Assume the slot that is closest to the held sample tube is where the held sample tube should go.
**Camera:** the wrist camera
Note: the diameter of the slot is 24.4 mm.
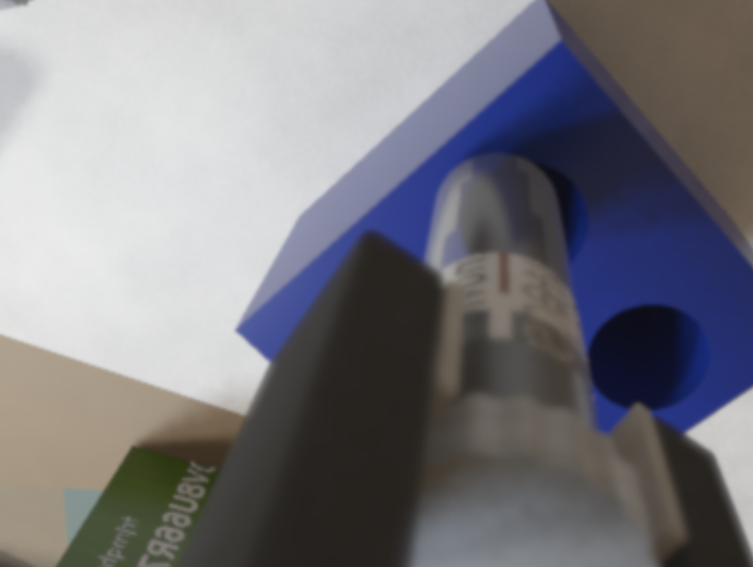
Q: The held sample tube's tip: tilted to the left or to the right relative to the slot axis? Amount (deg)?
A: 0°

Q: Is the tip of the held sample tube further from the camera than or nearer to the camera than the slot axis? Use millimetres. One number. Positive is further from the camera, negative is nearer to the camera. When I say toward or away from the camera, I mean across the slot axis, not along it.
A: -4.4
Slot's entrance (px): (523, 224)
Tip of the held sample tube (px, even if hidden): (496, 211)
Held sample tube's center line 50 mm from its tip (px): (495, 332)
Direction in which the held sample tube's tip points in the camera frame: [0.07, -0.41, 0.91]
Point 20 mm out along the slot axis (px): (527, 264)
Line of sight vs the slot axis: 20°
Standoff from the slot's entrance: 4.2 mm
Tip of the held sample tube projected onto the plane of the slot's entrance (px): (496, 204)
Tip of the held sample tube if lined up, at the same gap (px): (524, 232)
